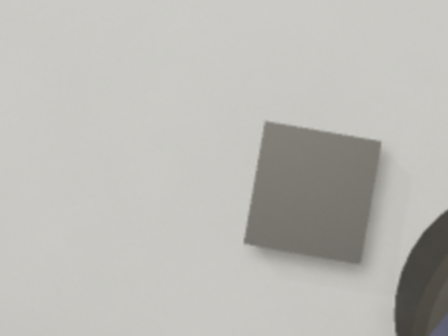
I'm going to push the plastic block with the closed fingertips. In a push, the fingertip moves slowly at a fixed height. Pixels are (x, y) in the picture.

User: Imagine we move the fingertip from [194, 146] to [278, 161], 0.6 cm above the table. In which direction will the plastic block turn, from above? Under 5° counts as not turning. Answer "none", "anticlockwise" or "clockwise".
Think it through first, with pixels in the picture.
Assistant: In the picture, it goes mostly right.
The center of mass is at [313, 190].
The push's line passes above the center of mass.
Pushing right, above the center of mass, turns it clockwise.
Answer: clockwise
